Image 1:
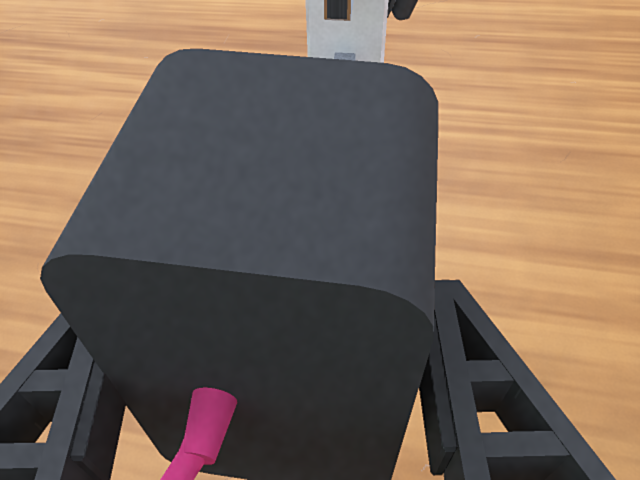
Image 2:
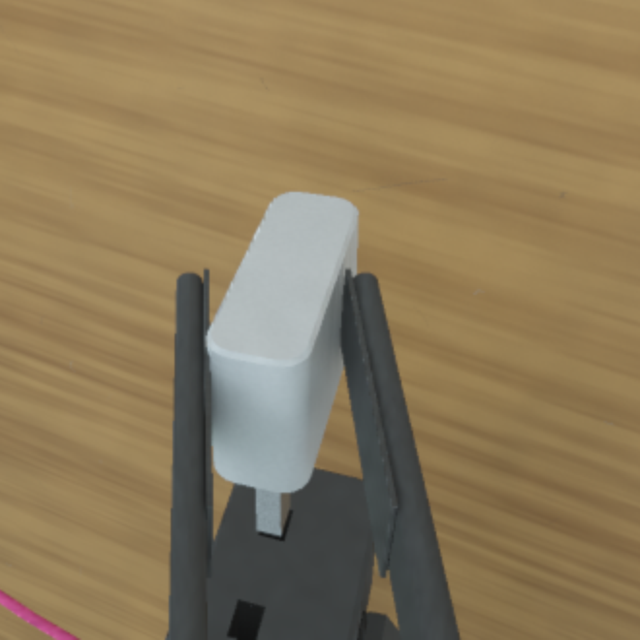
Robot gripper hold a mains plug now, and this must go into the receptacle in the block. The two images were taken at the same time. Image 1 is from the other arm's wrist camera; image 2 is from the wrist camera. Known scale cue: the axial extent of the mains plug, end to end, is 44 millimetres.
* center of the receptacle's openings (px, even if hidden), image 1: (269, 202)
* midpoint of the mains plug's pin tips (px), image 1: (336, 68)
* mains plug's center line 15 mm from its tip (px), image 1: (344, 21)
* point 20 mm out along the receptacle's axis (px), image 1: (296, 106)
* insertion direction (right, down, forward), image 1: [-0.14, 0.77, -0.62]
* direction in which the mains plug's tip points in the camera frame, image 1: [-0.11, 0.76, -0.64]
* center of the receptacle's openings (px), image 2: (261, 569)
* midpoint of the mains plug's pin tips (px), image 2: (290, 469)
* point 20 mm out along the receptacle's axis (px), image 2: (263, 500)
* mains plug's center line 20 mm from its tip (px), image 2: (289, 383)
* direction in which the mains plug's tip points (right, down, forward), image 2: [0.05, 0.88, 0.48]
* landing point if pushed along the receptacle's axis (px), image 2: (286, 577)
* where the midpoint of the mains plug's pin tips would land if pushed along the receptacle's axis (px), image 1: (306, 204)
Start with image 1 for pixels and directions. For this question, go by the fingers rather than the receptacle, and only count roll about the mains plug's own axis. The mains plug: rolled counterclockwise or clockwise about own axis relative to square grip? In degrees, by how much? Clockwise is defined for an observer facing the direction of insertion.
clockwise, 19.0°
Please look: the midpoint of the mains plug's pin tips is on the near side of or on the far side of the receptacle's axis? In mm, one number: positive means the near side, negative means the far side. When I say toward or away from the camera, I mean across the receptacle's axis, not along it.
1.4
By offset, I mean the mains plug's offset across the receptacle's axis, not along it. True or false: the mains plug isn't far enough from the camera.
True
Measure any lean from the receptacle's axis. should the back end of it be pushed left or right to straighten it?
right
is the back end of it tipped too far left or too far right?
left
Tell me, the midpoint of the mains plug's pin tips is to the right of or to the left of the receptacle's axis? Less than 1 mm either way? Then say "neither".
right
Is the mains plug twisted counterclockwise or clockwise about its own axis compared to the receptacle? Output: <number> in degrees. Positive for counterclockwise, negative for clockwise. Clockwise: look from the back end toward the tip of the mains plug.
-0.7
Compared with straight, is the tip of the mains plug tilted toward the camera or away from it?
The tip is tilted 1.7° toward the camera.
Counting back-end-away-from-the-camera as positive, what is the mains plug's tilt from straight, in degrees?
1.7 degrees
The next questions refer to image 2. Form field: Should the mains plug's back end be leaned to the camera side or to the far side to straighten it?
The back end should be leaned 1.7° to the camera side.
